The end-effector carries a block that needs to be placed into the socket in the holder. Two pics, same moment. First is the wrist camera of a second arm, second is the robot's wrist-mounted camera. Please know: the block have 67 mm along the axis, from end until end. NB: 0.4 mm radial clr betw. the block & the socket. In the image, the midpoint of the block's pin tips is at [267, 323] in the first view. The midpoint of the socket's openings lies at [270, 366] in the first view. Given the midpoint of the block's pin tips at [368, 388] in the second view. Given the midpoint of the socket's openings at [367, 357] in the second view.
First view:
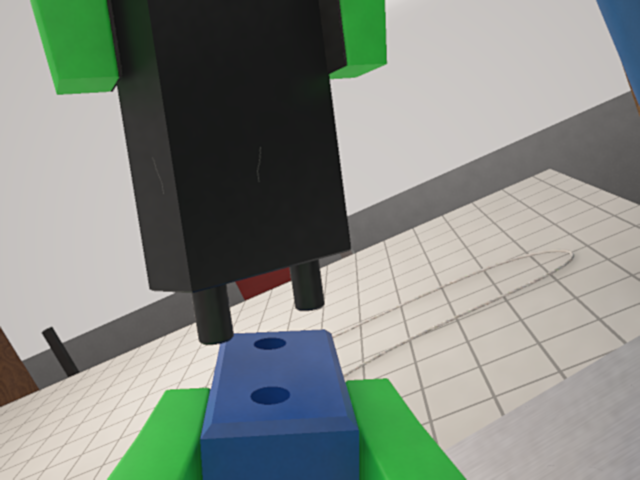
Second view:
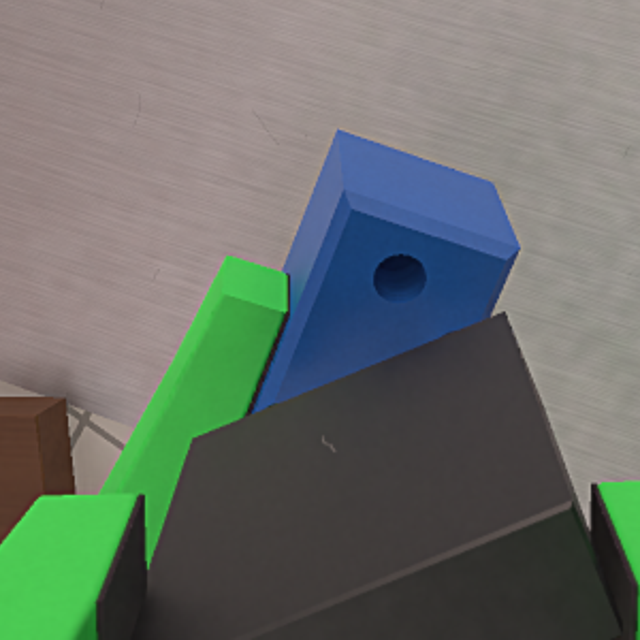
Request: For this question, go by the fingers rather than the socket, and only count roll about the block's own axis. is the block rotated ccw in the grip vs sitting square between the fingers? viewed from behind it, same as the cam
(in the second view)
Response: yes
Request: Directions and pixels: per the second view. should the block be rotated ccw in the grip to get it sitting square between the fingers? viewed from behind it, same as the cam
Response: no
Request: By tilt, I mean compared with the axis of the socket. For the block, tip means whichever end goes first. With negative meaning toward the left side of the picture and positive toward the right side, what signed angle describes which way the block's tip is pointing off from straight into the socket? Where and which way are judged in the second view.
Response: +2°
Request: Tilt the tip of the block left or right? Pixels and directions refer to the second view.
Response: Left
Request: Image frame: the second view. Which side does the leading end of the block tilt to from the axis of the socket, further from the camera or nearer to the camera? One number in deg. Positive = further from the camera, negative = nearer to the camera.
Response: 9
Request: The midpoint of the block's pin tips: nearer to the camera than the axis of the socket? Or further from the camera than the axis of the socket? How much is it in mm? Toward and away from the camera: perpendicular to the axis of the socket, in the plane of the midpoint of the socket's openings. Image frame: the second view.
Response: 0 mm
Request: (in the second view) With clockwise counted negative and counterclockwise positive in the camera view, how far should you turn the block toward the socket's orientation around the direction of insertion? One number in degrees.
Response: +47°
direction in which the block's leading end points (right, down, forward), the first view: [0.13, 0.99, 0.10]
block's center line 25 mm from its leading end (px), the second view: [369, 464]
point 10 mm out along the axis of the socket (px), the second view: [371, 391]
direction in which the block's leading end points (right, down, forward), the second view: [-0.08, -0.16, 0.98]
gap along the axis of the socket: 9 mm
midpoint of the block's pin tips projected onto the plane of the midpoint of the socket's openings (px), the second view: [365, 356]
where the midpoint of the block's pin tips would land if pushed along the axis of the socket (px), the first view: [268, 366]
